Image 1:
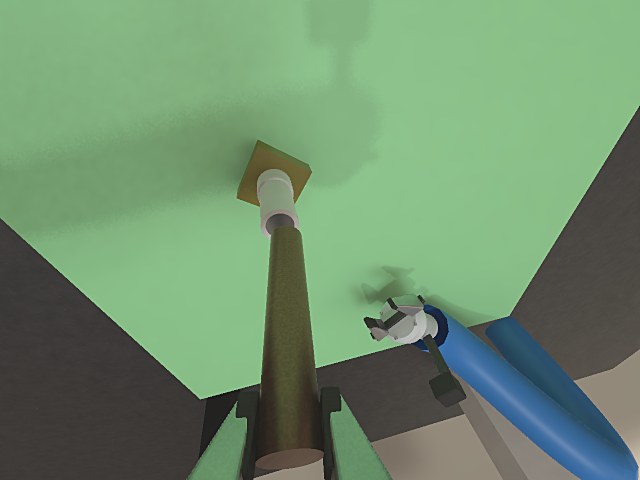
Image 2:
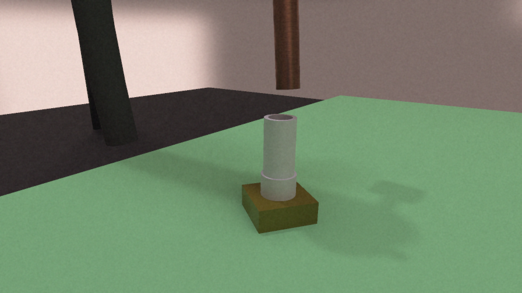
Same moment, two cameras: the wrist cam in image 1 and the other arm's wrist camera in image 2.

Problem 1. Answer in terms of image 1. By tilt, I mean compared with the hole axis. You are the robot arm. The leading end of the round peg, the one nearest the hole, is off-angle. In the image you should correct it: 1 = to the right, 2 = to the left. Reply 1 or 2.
2

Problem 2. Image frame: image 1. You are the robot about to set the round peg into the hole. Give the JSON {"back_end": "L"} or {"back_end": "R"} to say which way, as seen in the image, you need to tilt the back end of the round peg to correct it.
{"back_end": "R"}

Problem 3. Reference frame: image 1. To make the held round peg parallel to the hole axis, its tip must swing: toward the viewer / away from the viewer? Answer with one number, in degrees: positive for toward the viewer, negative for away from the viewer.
1

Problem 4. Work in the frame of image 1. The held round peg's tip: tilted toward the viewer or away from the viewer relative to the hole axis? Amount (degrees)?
1° away

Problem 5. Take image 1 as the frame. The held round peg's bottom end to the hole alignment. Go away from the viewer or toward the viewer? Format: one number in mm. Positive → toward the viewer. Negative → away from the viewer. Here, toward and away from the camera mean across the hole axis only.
-5.3

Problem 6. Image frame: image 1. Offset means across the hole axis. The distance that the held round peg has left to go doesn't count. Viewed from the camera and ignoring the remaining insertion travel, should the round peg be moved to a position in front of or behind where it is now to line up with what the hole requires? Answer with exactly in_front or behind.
behind

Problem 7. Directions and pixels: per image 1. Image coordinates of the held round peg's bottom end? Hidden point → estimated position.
[286, 238]

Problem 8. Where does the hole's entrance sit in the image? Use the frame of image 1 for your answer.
[280, 225]

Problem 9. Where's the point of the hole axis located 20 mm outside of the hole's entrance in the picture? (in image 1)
[282, 242]

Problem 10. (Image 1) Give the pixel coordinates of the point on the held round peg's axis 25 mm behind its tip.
[286, 264]

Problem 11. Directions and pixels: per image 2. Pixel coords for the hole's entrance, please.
[280, 117]

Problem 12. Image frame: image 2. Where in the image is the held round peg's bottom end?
[288, 88]

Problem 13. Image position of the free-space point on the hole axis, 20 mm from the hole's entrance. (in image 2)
[281, 93]

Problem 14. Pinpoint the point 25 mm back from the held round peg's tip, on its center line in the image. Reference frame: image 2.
[287, 57]

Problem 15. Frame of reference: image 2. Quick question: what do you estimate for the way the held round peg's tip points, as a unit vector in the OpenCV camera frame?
[0.05, 0.97, 0.25]

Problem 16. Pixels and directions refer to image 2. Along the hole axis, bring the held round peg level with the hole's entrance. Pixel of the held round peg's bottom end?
[286, 116]

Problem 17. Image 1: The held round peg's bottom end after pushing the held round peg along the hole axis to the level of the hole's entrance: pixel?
[283, 219]
